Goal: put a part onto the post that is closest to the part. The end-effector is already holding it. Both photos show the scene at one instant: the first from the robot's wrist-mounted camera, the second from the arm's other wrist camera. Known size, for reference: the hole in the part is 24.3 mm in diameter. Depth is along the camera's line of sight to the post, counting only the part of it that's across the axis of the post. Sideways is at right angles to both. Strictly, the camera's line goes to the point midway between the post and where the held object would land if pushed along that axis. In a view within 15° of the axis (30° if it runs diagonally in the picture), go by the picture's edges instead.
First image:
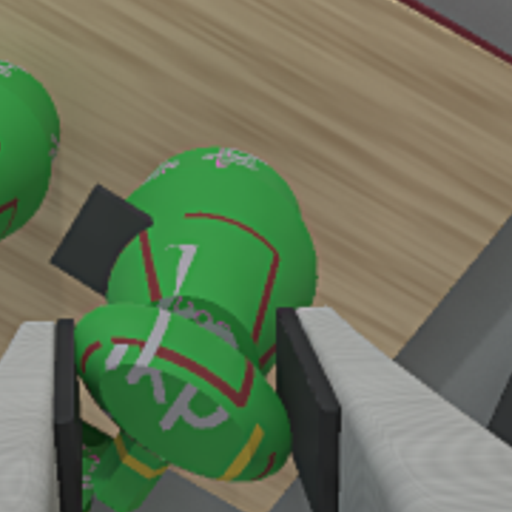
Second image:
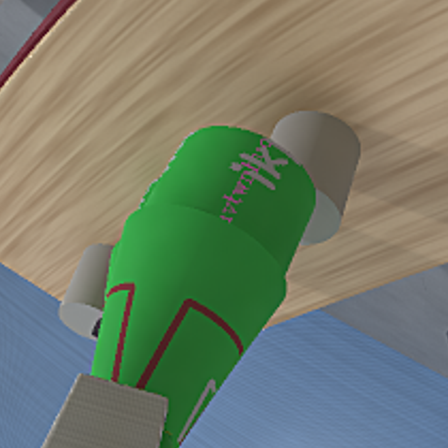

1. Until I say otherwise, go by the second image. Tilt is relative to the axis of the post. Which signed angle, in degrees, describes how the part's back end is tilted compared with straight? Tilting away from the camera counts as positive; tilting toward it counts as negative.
+4°
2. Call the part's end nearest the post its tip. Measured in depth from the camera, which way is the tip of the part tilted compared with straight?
Toward the camera
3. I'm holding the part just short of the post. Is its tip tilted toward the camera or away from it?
Toward the camera.
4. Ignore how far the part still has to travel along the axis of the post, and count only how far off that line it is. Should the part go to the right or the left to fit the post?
It should go to the right.
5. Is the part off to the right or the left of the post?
It's off to the left.
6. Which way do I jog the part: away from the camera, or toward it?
away
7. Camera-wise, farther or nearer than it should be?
Nearer
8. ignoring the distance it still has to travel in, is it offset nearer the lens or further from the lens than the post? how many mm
nearer the lens, 8.7 mm
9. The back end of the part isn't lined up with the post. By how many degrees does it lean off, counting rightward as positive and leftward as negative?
-5°
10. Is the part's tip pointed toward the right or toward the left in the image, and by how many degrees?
Toward the right, 5°
